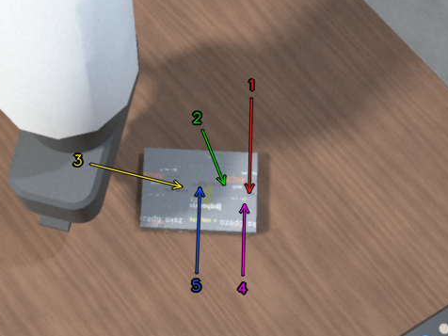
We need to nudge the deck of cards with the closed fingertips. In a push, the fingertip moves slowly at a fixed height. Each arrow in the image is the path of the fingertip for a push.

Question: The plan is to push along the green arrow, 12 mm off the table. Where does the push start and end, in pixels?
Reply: From (202, 130) to (224, 184)

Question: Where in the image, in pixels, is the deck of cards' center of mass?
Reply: (198, 191)

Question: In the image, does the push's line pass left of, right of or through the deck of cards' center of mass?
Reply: Right of it

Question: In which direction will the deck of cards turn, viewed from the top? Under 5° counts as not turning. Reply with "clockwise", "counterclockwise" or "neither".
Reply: clockwise
